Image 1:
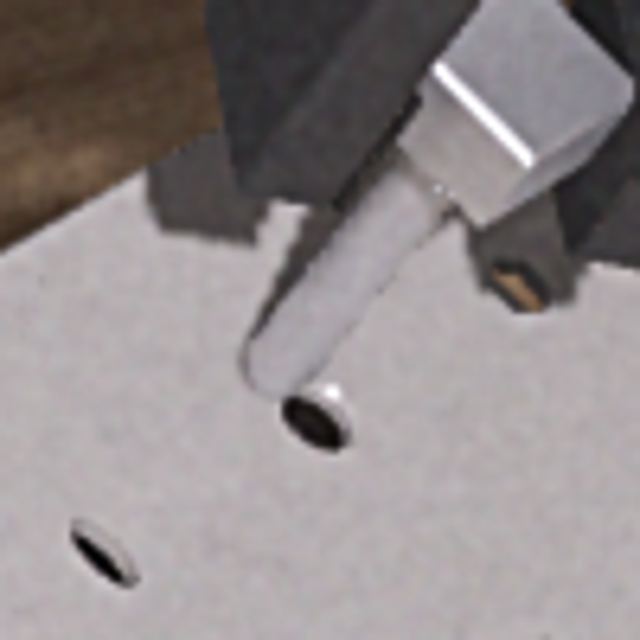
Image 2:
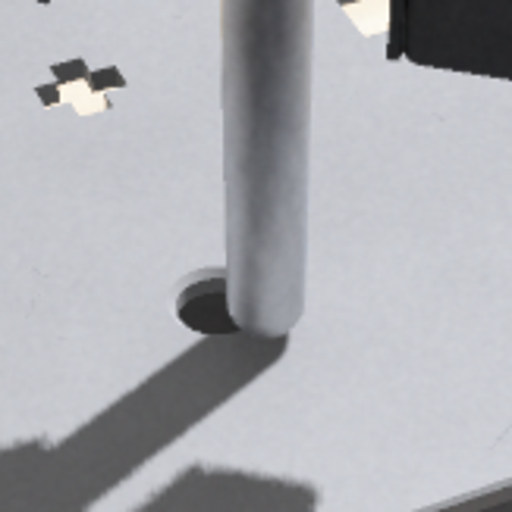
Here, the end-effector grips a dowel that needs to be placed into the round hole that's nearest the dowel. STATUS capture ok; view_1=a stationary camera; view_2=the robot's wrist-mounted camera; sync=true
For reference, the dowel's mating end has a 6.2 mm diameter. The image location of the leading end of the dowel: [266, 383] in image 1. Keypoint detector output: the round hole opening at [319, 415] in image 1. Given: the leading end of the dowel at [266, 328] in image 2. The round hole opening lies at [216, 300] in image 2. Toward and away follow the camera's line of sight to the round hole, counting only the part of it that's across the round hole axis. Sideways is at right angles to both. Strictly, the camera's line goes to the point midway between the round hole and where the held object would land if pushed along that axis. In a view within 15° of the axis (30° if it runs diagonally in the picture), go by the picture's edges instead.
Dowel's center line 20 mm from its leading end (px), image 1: [372, 245]
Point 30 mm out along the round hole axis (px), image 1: [481, 204]
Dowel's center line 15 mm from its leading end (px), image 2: [266, 160]
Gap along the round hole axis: 0.2 mm
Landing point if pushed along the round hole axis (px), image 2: [266, 330]
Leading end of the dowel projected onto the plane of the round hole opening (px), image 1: [265, 384]
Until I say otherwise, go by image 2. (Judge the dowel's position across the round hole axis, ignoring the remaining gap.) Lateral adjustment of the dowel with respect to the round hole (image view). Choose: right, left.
Left
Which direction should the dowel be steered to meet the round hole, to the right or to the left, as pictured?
It should be steered to the left.
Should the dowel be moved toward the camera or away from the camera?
away from the camera
